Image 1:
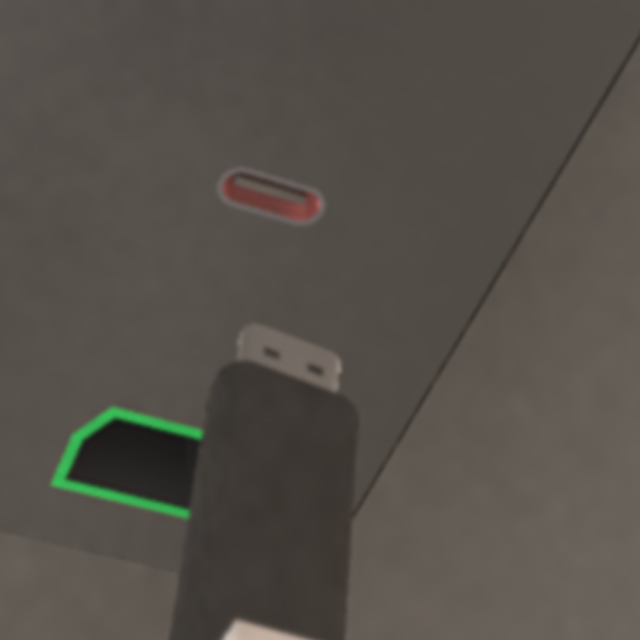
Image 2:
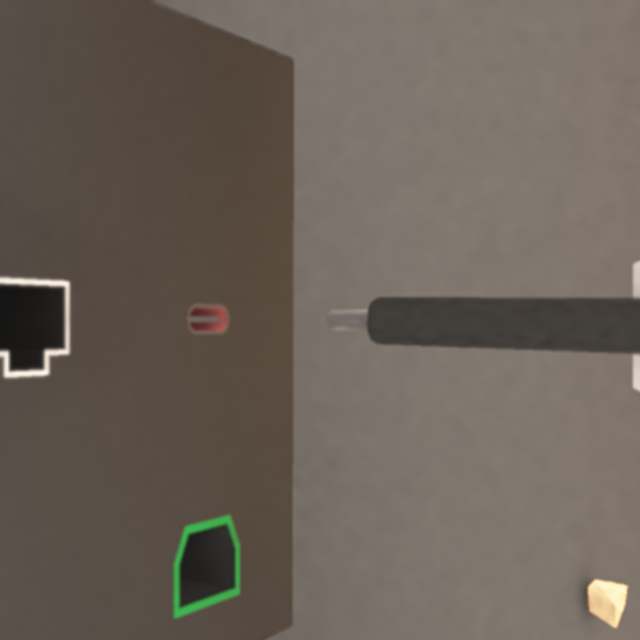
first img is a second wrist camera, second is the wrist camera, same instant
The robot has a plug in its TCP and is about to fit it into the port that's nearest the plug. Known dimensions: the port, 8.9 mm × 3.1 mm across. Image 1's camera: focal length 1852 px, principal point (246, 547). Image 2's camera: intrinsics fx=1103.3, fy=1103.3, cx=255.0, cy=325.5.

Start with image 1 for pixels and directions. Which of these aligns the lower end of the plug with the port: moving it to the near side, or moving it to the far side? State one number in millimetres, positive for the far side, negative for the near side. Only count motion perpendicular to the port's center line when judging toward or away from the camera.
-0.1
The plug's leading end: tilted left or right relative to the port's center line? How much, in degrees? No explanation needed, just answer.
8° right
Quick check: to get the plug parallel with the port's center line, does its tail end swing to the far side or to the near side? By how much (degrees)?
4° to the far side
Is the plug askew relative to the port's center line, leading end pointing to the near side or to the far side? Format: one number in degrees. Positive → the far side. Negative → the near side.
4
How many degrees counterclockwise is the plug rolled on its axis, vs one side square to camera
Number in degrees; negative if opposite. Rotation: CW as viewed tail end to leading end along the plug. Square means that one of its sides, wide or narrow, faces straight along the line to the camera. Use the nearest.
-18
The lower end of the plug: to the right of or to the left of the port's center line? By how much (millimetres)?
0.1 mm left
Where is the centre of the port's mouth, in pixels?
(271, 196)
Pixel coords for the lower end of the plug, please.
(290, 347)
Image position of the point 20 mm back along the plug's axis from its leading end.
(271, 515)
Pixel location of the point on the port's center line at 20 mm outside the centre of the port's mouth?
(290, 340)
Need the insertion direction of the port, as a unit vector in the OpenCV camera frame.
[-0.07, -0.70, 0.71]
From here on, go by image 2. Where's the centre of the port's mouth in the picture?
(208, 319)
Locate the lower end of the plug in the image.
(346, 320)
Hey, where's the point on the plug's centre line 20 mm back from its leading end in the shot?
(489, 322)
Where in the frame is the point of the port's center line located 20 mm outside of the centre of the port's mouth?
(340, 319)
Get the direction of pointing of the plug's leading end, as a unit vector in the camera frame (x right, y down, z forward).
[-0.75, -0.02, 0.66]
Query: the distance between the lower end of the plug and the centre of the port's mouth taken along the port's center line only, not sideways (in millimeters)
20.9
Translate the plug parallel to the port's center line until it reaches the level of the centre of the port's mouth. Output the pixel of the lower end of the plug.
(208, 320)
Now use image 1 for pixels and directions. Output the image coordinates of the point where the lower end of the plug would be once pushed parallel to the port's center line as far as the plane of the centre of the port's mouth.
(270, 197)
